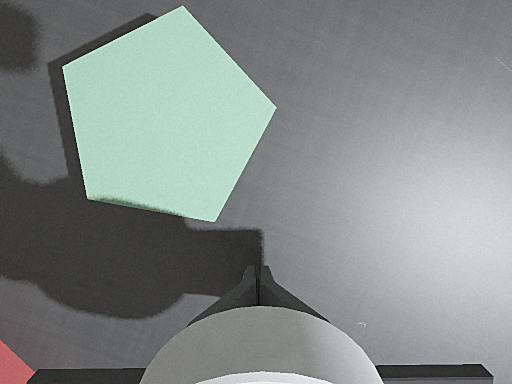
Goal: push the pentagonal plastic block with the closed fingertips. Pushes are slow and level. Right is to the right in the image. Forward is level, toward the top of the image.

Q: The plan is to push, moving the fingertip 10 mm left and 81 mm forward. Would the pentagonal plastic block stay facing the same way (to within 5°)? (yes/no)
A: no

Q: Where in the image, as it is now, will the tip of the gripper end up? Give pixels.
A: (236, 120)

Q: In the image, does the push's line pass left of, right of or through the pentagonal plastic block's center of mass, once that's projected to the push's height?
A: Right of it
